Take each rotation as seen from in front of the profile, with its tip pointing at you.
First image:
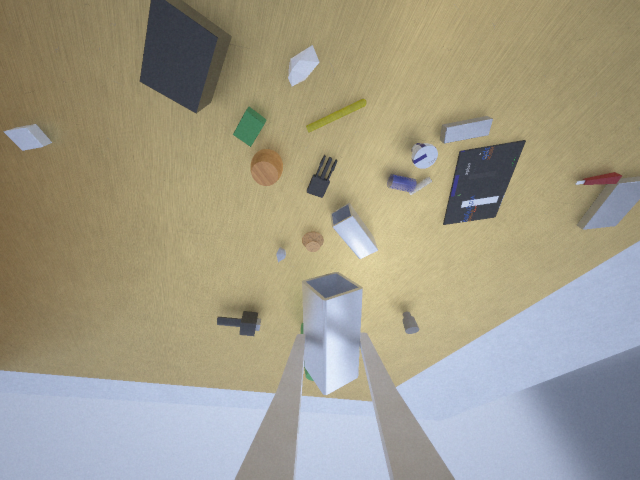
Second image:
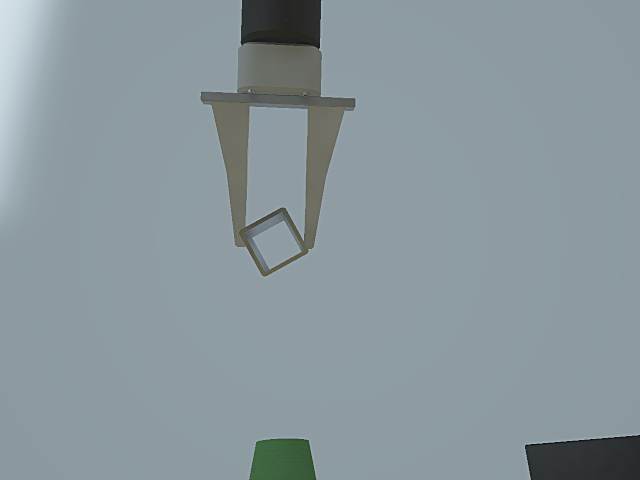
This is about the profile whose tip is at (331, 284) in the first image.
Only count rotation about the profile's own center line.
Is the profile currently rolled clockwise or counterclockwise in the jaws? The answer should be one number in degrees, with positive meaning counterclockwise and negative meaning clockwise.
30
